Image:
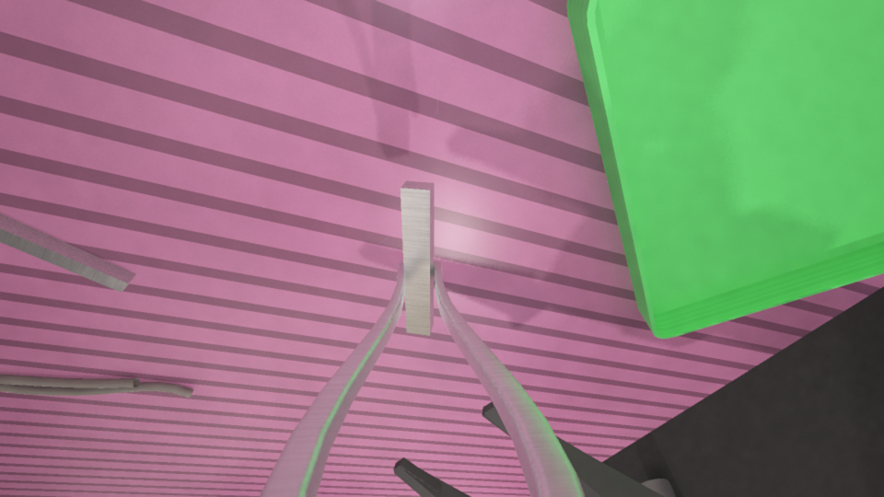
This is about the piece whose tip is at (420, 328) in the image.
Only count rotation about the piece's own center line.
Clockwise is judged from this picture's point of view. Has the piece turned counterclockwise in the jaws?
no
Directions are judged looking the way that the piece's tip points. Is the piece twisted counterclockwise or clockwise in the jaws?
clockwise
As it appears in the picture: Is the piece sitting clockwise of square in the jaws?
yes
